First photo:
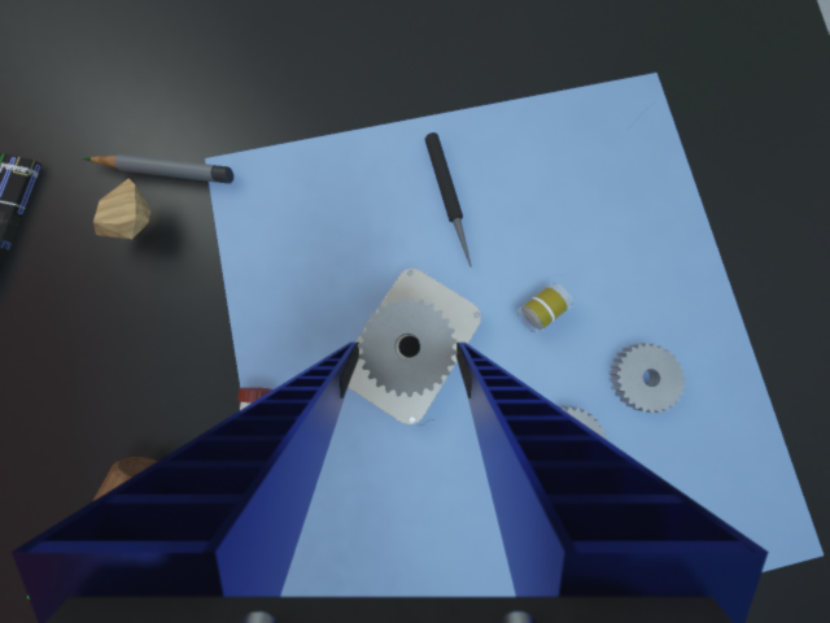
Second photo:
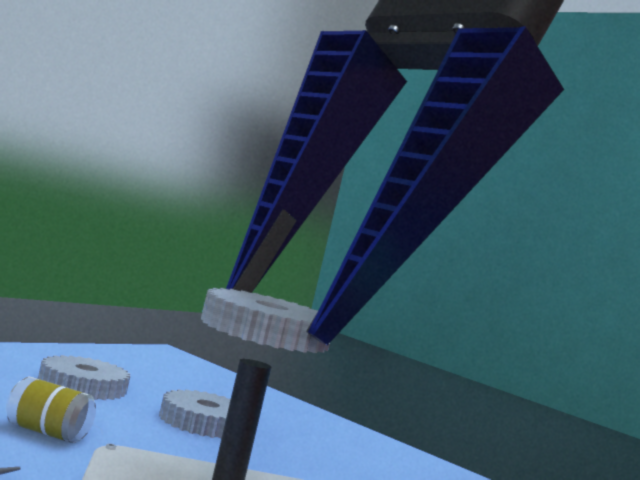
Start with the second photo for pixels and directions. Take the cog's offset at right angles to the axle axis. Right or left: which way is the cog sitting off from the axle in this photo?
right
